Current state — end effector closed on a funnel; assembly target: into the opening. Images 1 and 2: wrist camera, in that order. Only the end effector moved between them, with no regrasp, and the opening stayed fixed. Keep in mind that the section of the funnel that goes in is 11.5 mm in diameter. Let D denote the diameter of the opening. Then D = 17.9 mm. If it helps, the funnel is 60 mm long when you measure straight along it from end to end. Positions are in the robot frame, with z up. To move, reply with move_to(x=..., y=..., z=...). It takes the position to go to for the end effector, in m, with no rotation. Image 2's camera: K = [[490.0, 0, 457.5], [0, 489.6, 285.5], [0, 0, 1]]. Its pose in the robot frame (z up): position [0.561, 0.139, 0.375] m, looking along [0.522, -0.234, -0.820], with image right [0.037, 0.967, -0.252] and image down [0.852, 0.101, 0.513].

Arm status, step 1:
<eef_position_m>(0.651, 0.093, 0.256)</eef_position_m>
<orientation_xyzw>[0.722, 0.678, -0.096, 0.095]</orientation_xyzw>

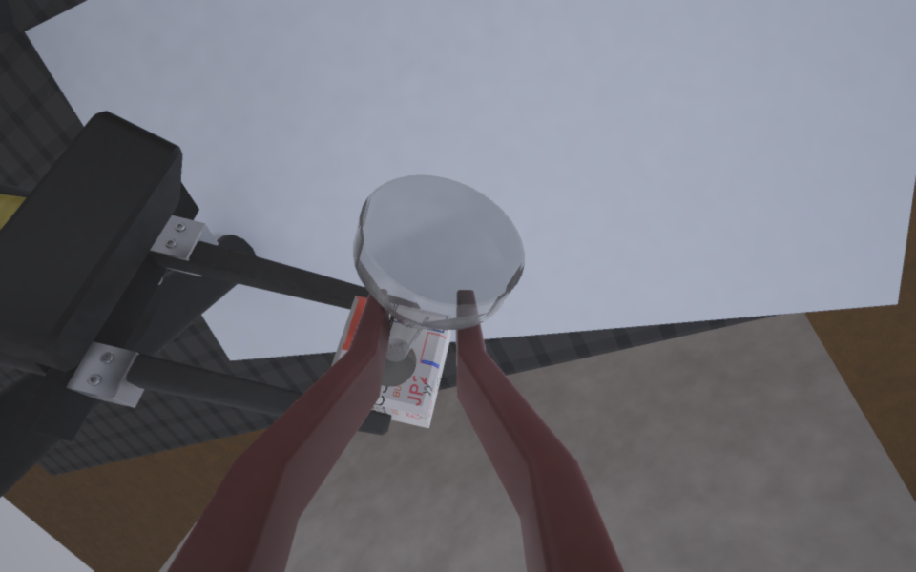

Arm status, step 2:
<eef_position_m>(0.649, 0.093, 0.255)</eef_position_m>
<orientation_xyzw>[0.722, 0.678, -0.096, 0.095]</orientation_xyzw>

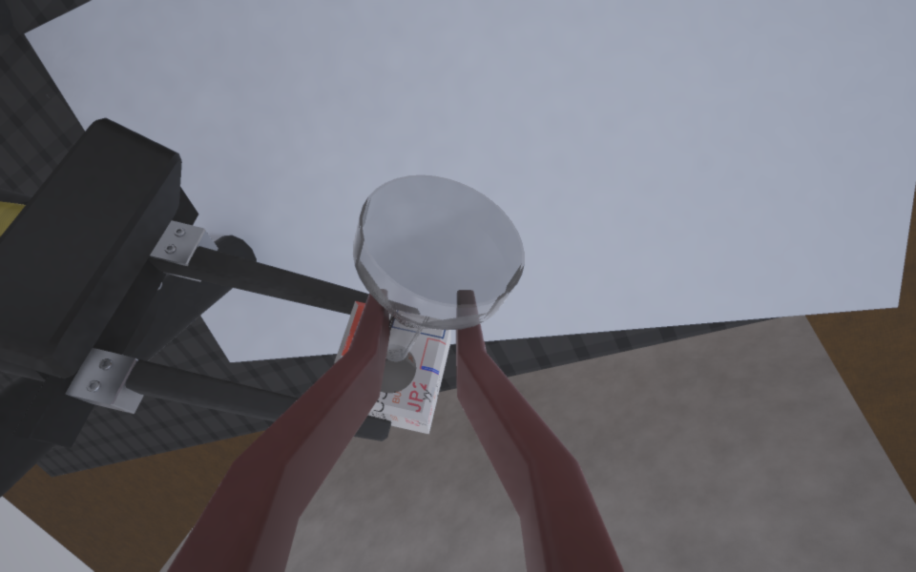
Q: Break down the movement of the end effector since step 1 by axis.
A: (-0.002, 0.000, -0.001)
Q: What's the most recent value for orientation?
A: [0.722, 0.678, -0.096, 0.095]
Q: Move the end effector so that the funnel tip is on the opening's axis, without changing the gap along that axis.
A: move_to(x=0.651, y=0.092, z=0.259)
